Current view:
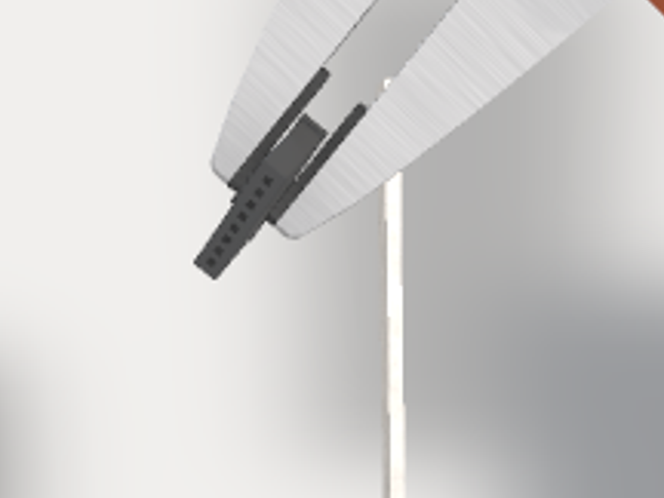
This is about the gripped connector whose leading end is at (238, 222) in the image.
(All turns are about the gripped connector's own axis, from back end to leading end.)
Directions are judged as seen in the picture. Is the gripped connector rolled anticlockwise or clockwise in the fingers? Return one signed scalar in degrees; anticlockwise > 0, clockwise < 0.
+3
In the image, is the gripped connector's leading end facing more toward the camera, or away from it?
Toward
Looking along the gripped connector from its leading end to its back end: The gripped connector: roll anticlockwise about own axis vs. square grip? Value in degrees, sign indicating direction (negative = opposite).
+3
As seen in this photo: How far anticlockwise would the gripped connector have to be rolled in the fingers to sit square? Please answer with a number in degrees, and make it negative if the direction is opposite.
-3
